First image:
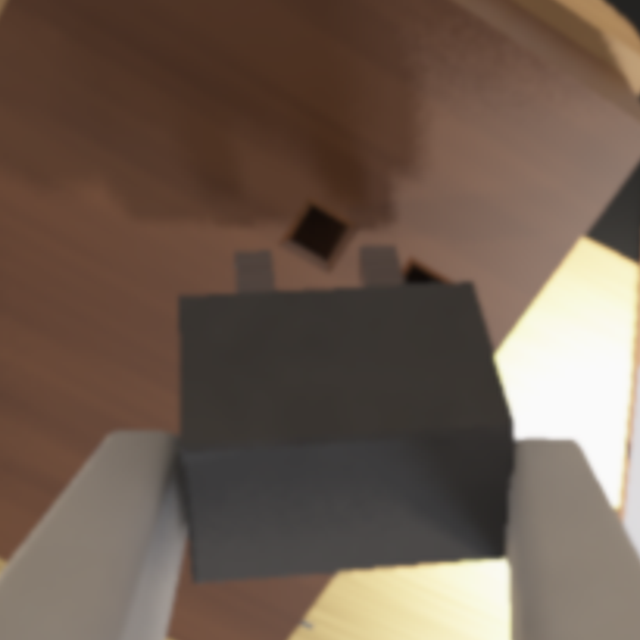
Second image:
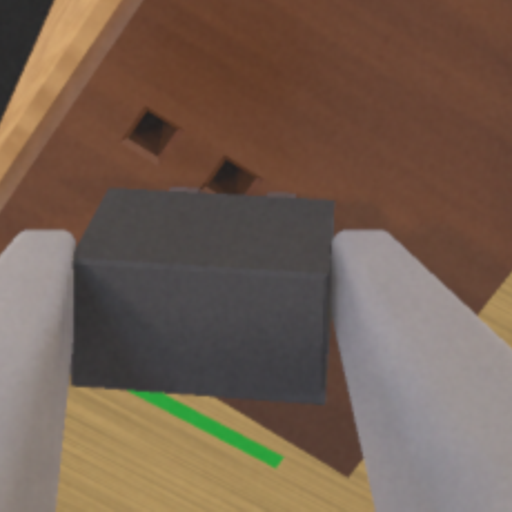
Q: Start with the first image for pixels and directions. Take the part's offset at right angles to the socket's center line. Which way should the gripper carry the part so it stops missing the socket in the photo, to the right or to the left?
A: It should carry it to the right.
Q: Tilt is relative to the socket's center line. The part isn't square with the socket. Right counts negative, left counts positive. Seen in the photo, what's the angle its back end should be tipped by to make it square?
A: 5°
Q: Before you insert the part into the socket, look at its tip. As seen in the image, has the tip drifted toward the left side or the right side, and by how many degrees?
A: The left side, 5 degrees
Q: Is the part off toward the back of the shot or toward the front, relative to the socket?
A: Toward the front
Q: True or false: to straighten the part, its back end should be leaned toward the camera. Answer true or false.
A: true
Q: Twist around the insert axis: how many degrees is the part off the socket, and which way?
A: 33°, counterclockwise
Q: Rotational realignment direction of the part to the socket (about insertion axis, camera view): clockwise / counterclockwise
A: clockwise
